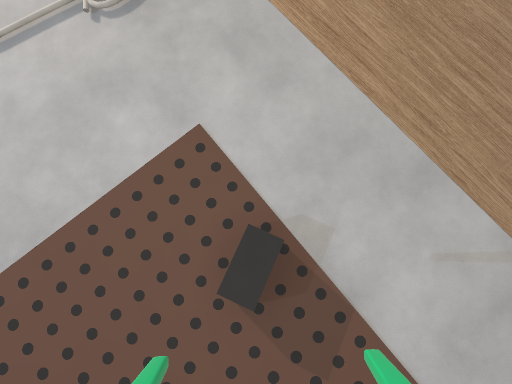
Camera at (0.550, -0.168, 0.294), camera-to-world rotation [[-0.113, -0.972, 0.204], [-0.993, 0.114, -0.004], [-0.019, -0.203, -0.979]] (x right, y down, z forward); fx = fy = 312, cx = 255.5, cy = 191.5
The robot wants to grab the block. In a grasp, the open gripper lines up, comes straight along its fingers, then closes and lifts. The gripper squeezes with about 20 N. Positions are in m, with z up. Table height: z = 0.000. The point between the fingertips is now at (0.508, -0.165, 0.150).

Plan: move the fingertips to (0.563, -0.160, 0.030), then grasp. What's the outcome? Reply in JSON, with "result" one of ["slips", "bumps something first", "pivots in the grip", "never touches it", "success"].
{"result": "success"}

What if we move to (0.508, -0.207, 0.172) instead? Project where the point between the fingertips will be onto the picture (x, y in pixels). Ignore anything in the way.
(384, 364)

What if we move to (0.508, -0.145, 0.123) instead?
(226, 346)

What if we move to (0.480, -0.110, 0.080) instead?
(182, 380)

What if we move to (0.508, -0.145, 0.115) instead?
(227, 341)

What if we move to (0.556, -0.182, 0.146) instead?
(288, 239)

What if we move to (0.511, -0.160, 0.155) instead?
(253, 354)

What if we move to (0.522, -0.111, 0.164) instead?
(122, 345)

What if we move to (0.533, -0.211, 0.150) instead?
(363, 285)
